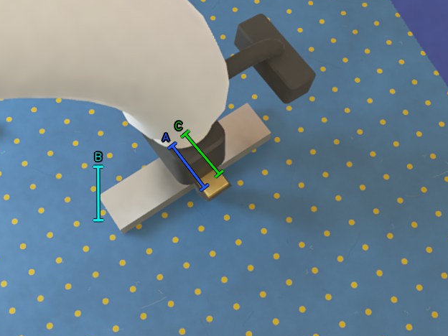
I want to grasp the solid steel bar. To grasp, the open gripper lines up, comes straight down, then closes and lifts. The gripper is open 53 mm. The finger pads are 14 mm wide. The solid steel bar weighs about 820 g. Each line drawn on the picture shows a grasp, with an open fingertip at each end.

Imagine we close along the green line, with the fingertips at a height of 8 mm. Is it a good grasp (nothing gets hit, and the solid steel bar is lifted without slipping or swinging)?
Yes.
